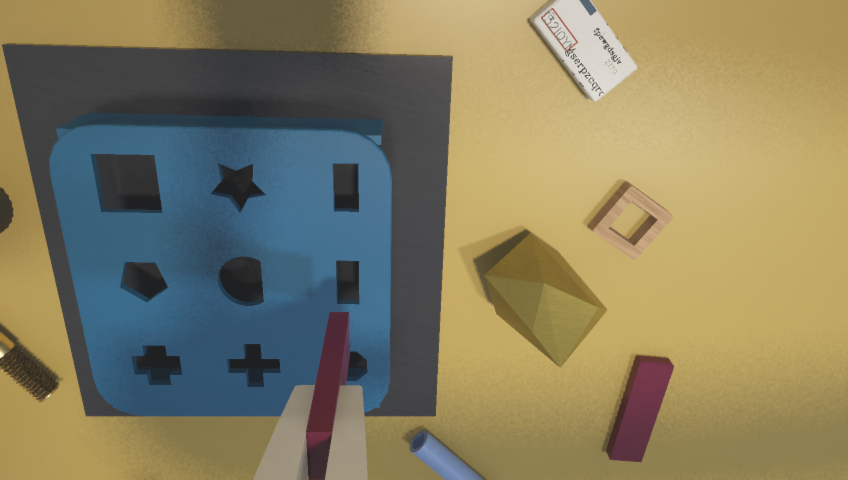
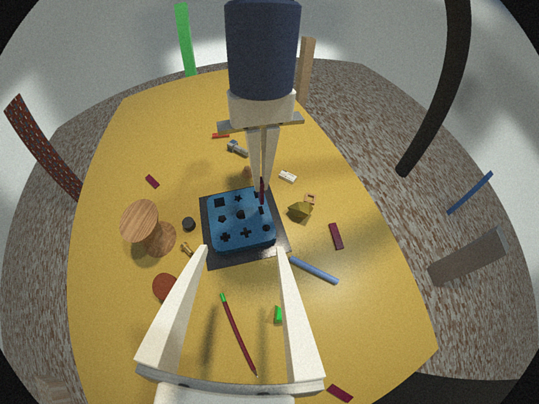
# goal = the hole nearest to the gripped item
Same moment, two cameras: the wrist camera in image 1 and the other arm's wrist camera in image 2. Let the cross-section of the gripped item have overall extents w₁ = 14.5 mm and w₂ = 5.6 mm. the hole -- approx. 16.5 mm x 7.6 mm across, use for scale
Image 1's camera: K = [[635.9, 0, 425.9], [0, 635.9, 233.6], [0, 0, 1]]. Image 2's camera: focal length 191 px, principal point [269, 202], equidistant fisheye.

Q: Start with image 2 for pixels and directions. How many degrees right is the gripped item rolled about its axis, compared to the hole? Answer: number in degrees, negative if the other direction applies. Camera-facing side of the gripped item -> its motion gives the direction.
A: 0

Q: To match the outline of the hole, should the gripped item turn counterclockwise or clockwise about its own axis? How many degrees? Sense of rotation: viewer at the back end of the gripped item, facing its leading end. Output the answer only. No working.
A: 0°

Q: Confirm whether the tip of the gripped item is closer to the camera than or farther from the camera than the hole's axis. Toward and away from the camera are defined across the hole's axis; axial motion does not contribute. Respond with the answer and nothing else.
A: closer

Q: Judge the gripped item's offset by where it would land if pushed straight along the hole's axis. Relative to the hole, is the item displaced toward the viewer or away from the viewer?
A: Toward the viewer

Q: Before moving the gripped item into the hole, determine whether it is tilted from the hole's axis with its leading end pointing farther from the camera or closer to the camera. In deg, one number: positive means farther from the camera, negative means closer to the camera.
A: 0

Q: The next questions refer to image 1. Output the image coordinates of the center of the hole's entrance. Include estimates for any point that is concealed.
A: [347, 282]

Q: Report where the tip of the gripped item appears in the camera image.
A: [340, 331]

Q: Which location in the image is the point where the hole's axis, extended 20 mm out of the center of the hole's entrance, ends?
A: [342, 313]

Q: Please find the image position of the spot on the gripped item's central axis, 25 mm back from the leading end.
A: [331, 384]

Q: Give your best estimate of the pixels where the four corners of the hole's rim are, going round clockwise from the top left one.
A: [335, 260], [358, 260], [359, 304], [336, 304]

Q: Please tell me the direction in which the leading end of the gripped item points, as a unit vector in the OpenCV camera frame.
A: [-0.04, -0.40, 0.92]

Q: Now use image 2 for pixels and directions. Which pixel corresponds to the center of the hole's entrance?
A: [261, 210]

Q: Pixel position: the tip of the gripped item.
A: [261, 201]

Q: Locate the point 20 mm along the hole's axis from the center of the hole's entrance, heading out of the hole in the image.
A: [261, 204]

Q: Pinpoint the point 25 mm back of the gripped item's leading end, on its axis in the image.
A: [261, 191]

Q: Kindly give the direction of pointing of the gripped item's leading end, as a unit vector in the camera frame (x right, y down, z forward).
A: [-0.03, 0.53, 0.84]

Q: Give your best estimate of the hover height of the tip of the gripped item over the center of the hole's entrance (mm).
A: 29.5

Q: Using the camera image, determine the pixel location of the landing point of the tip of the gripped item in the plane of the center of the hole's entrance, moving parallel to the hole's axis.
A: [261, 210]

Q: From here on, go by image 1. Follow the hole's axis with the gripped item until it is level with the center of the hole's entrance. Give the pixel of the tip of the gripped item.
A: [347, 284]
